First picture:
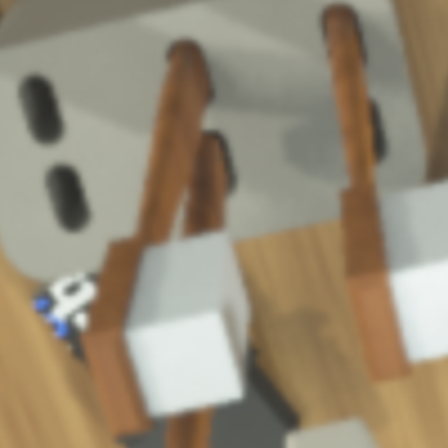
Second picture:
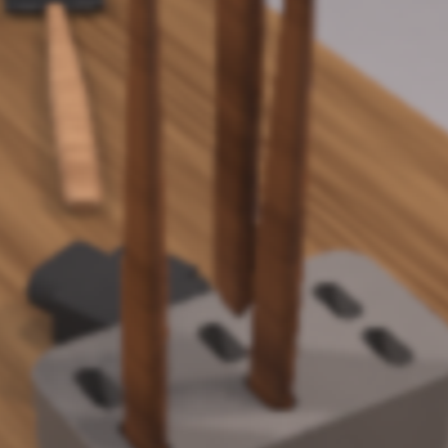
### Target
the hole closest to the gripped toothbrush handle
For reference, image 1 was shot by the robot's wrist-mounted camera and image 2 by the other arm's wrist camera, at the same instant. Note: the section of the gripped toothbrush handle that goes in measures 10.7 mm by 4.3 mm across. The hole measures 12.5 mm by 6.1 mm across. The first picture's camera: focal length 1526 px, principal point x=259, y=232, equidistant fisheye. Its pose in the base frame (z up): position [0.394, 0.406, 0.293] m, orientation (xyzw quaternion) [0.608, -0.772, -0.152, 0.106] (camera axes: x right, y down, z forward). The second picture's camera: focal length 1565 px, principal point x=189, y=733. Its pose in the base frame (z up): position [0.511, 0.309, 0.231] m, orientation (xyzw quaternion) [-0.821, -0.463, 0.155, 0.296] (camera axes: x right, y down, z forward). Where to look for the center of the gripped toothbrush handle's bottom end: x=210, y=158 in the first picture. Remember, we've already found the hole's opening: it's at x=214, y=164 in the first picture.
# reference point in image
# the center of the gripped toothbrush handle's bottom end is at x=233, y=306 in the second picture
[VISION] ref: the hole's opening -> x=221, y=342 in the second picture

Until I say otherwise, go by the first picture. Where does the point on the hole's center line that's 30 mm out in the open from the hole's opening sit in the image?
x=204, y=231
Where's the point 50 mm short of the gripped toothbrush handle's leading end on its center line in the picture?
x=199, y=283
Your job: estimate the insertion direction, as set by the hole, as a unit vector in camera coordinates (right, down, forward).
[0.02, -0.36, 0.93]
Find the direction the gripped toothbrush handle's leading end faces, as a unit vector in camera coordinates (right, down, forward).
[0.00, -0.36, 0.93]
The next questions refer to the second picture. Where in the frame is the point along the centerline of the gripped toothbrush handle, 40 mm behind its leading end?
x=238, y=87
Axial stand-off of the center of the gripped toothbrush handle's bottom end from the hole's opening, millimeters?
11 mm
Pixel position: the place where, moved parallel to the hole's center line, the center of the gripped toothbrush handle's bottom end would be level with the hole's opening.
x=230, y=358
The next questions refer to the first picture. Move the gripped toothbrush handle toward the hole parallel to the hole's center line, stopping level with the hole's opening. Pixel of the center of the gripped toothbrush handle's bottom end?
x=213, y=136
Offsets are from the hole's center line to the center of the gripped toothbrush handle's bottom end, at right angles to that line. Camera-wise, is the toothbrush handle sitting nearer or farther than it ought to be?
nearer
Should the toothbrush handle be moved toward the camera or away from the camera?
away from the camera
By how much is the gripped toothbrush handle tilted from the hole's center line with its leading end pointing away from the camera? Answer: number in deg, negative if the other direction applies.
1
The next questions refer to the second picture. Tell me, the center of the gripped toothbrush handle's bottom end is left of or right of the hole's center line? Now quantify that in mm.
right, 2 mm
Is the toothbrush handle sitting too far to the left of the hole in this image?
No
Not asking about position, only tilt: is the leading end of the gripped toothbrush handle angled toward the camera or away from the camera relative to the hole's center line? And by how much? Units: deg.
away, 1°
